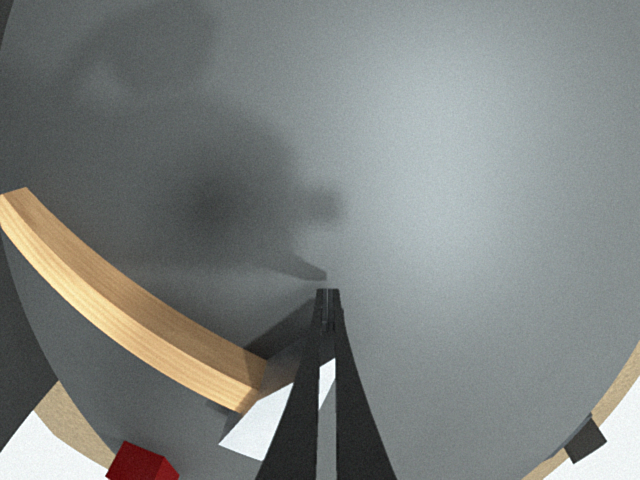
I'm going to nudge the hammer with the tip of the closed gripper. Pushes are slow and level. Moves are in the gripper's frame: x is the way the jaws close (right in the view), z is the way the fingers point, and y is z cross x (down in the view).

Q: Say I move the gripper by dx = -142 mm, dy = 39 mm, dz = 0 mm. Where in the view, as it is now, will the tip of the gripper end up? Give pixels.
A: [105, 331]

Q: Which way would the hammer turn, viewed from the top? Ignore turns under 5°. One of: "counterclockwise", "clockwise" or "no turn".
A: counterclockwise
